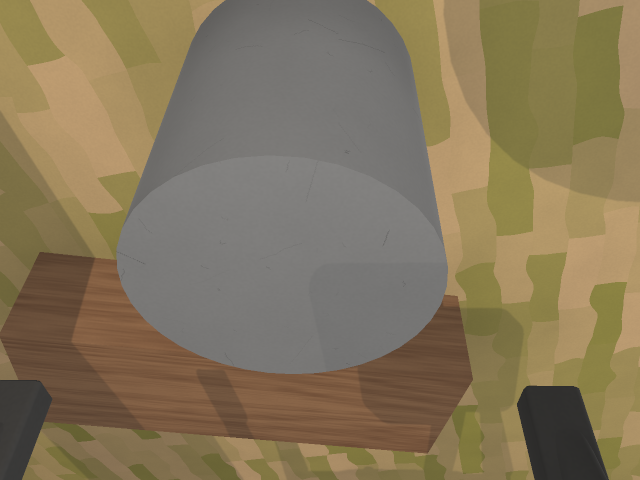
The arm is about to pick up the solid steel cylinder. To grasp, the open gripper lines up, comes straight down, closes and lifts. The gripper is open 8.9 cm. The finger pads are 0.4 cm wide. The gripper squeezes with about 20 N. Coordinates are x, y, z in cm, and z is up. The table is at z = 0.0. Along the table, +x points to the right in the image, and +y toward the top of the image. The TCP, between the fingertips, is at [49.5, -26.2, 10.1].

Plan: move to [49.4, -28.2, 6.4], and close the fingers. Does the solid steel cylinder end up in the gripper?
No.

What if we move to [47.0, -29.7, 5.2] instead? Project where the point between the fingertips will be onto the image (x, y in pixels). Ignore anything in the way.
[214, 302]

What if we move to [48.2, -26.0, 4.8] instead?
[243, 198]

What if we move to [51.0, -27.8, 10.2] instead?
[360, 435]
